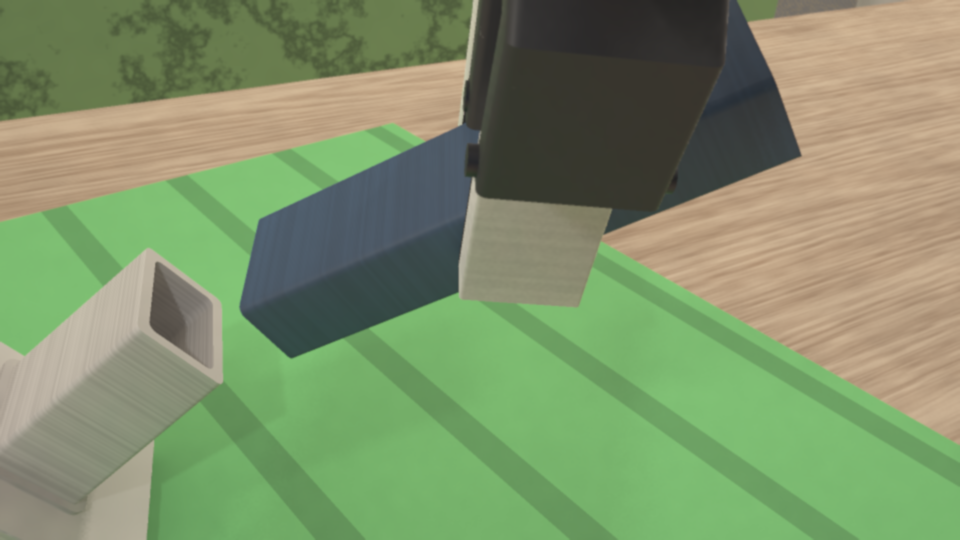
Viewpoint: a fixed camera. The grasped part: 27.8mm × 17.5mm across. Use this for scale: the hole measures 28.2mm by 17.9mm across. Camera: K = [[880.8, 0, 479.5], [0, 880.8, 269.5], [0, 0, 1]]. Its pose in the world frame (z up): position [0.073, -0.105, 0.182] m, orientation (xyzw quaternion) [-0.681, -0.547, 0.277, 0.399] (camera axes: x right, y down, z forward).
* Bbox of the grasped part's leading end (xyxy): [237, 214, 309, 362]
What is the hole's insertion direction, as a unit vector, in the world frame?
[0.00, -0.75, -0.66]
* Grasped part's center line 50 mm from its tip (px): [489, 194]
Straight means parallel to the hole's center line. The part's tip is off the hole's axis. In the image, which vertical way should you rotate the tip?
Down
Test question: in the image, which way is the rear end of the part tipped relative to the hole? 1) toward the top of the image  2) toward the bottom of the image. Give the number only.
2
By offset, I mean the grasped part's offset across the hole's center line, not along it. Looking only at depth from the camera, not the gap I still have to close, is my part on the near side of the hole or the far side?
It's on the near side.
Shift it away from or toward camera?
Away
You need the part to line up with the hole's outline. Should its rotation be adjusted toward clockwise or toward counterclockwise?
It should be adjusted toward clockwise.
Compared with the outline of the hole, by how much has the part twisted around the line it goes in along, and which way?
Anticlockwise, 3°.
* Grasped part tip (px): [276, 286]
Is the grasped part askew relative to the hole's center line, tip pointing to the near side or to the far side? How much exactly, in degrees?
Far side, 12°
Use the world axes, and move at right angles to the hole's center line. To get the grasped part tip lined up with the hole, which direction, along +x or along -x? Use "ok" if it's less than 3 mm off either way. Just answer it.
-x
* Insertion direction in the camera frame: [-0.77, 0.62, 0.17]
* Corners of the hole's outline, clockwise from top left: [155, 258], [213, 301], [213, 372], [148, 327]
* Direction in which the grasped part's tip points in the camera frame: [-0.88, 0.35, 0.32]
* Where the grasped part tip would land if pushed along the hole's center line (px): [183, 364]
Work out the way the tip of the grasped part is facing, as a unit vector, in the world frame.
[-0.29, -0.80, -0.52]
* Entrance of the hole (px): [183, 313]
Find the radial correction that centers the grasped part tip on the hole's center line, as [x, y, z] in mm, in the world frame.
[-18.7, -0.5, 0.5]
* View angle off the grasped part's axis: 59°
